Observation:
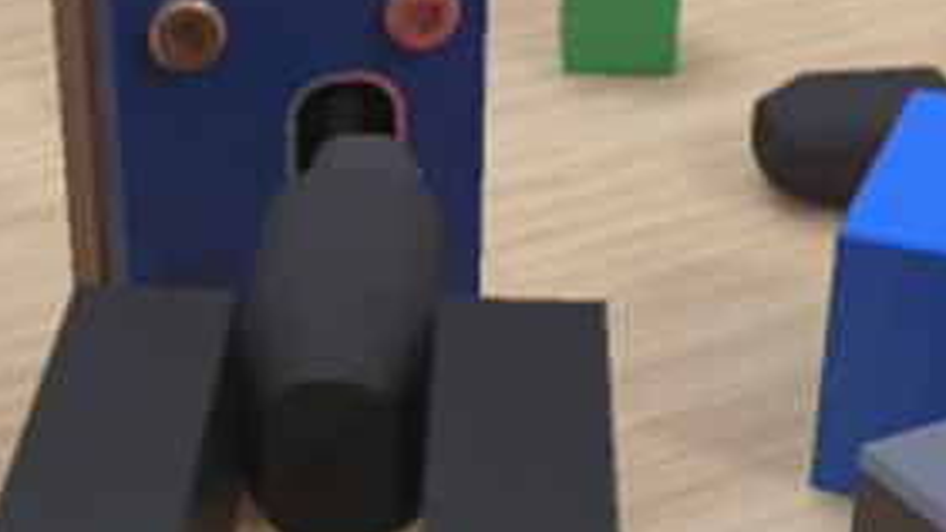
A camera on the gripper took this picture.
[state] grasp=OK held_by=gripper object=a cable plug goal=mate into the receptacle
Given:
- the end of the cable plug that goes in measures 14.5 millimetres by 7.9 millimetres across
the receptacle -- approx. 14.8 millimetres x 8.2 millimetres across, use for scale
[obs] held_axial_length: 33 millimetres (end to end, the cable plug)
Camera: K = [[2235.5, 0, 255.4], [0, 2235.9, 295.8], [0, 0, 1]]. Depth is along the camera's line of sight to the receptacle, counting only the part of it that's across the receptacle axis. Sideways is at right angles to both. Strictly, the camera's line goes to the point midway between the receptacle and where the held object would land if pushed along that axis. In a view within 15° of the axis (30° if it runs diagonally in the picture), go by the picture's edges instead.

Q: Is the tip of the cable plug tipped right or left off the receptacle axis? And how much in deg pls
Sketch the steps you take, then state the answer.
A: Tip at [365, 220]
30 mm back along its center line: [334, 441]
If it were straight, that would be at [465, 426]
The difference has a component of 123.8 px left
At about 15.81 px/mm, that's 123.8 / 15.81 = 7.8 mm
Its back end leans asin(7.8 / 30) = 15° that way, so its tip points right
Final answer: 15 degrees right
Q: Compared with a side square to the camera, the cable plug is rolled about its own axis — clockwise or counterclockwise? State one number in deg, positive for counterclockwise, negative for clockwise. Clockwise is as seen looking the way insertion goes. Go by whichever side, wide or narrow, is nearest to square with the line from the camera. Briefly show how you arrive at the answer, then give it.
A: Across its tip, its midline runs from [312, 219] to [418, 221]
Square to the camera, that would run from [312, 213] to [417, 227]
So it's rolled about 7° counterclockwise
Final answer: +7
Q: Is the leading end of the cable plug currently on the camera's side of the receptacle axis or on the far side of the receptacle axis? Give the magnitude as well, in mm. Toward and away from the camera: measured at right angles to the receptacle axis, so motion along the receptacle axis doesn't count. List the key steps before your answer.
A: Tip at [365, 220], receptacle at [346, 166]
Gap along the axis ≈ 10.3 mm
Pushed straight in, it lands at [337, 163]
Its miss has a component of 6.7 px towards the camera
Scale that way ≈ 11.26 px/mm
Offset = 6.7 / 11.26 = 0.6 mm
Final answer: 0.6 mm to the camera's side
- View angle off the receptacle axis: 27 degrees
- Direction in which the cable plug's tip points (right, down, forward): [0.11, -0.49, 0.86]
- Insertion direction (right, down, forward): [-0.17, -0.46, 0.87]
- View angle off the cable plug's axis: 28 degrees
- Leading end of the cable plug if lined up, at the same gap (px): [374, 223]
